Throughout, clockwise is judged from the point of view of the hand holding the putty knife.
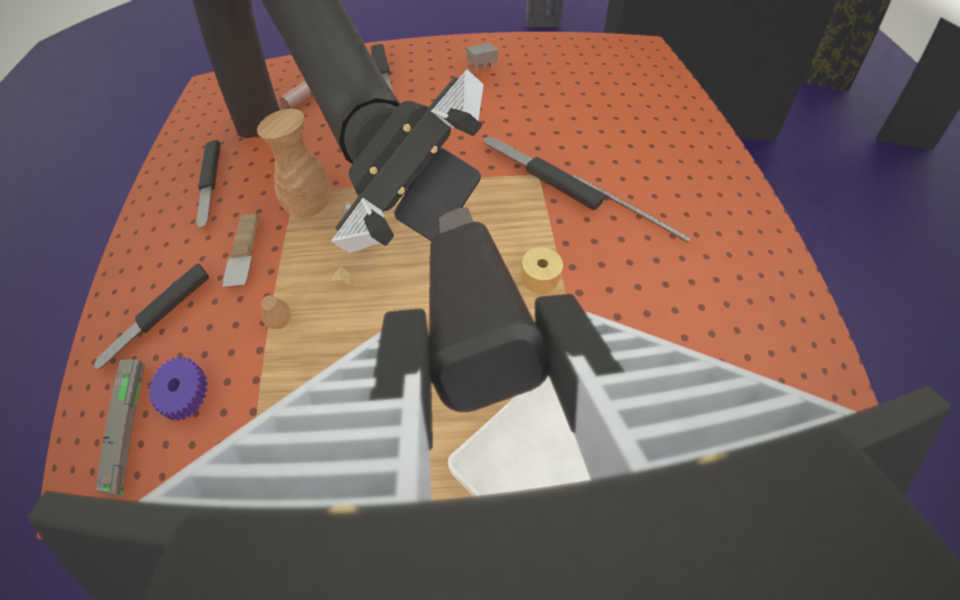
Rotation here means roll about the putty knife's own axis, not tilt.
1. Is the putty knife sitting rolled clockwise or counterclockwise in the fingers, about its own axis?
counterclockwise
